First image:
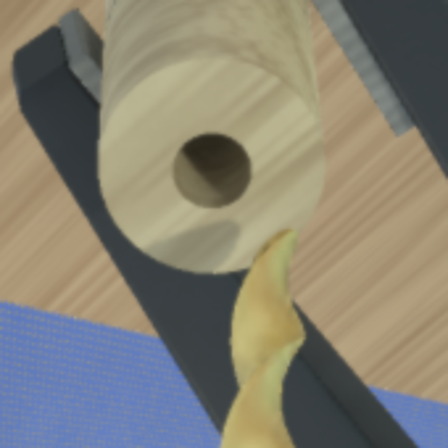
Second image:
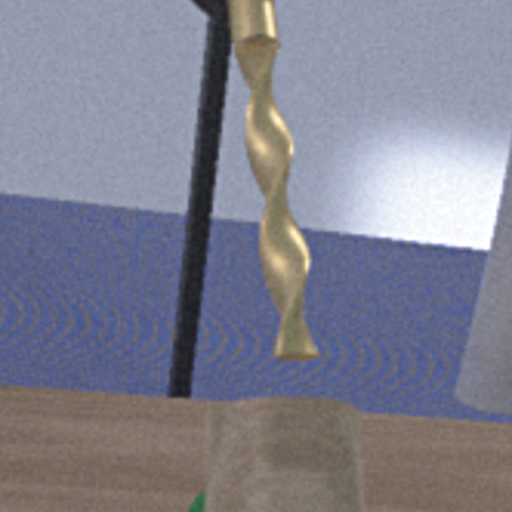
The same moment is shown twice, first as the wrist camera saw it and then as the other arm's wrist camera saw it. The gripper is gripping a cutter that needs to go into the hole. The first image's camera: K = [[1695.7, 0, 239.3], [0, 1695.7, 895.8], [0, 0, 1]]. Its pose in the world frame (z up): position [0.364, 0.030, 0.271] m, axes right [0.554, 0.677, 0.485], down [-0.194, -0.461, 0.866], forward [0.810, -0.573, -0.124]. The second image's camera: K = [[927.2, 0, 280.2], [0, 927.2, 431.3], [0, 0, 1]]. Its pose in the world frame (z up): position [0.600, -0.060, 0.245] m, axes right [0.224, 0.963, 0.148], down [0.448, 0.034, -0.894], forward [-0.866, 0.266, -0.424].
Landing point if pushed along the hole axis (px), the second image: [299, 402]
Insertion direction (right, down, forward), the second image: [0.03, 0.98, -0.22]

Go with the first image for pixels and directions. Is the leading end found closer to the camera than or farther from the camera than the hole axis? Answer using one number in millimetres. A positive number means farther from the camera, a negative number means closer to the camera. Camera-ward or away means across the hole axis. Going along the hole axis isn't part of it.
5
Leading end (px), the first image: [274, 255]
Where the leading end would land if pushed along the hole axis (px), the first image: [271, 219]
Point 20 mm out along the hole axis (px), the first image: [216, 303]

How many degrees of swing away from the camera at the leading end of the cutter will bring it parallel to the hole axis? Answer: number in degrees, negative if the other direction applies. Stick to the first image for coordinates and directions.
2.6

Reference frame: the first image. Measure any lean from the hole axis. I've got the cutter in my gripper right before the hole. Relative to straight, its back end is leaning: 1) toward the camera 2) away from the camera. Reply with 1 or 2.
2
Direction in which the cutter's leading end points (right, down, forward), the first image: [0.06, -0.82, 0.57]
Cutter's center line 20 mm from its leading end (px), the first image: [263, 404]
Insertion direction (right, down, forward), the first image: [-0.03, -0.79, 0.61]
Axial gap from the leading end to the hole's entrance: 6 mm
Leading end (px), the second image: [297, 357]
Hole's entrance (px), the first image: [212, 171]
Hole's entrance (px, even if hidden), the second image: [282, 415]
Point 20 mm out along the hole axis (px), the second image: [278, 270]
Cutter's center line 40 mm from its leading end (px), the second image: [259, 71]

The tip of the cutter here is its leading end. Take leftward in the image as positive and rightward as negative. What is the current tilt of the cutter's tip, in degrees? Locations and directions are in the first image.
-4.9°

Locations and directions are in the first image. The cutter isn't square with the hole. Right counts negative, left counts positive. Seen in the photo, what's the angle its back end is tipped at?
4.9°
